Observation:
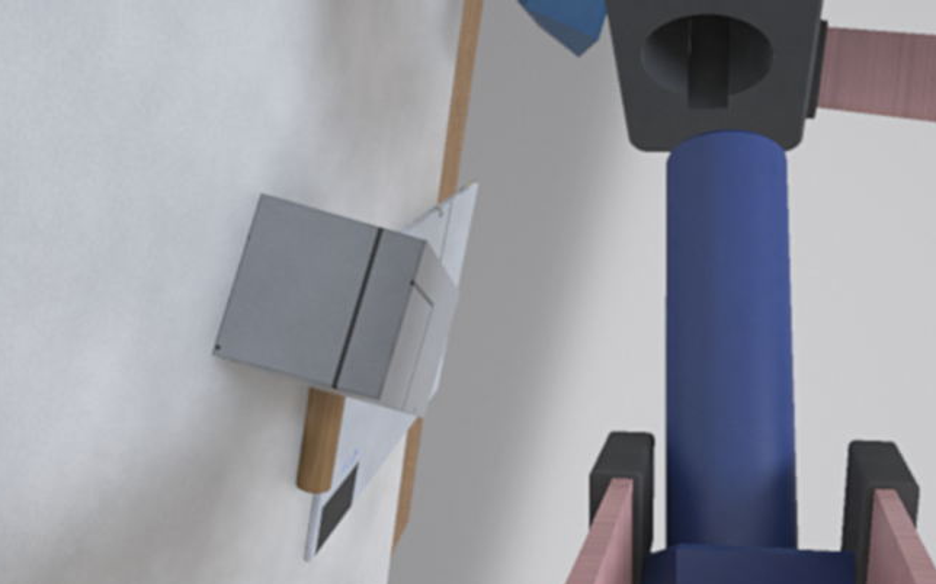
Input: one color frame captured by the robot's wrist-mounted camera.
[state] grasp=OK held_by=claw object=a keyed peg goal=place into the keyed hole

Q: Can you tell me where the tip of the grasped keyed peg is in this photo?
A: (726, 159)
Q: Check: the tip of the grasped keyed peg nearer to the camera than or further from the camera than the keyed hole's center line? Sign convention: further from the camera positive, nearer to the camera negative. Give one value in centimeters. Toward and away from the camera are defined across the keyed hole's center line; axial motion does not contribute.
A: 0.42
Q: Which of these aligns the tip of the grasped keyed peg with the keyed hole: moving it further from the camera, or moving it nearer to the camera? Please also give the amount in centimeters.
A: nearer, 0.42 cm
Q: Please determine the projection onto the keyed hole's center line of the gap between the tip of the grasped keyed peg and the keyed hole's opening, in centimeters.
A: 1.98 cm
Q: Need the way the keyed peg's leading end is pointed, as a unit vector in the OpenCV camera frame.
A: [0.00, -0.97, 0.23]
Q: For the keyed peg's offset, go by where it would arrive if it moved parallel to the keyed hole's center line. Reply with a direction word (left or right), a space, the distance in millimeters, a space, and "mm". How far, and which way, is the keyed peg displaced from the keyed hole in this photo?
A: right 4.3 mm
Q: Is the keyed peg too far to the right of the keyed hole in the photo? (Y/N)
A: Y
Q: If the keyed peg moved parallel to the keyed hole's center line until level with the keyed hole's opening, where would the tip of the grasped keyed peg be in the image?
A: (728, 71)
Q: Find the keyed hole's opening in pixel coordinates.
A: (706, 58)
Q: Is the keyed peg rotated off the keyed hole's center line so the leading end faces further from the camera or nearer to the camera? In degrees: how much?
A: nearer, 1.3 degrees
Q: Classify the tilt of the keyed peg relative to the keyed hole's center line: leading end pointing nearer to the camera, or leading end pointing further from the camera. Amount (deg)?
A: nearer, 1.3 degrees
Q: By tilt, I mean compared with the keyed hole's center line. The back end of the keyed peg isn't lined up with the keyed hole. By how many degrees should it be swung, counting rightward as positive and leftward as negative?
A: -1.9°
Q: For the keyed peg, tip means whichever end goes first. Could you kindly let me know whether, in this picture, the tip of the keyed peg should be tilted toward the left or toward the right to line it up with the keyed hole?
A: The tip should be tilted toward the right.
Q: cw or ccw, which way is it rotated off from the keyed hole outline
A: cw
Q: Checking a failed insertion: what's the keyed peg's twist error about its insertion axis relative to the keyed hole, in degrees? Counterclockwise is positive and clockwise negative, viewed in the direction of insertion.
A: -23.1°
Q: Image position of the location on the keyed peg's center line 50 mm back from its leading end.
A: (729, 403)
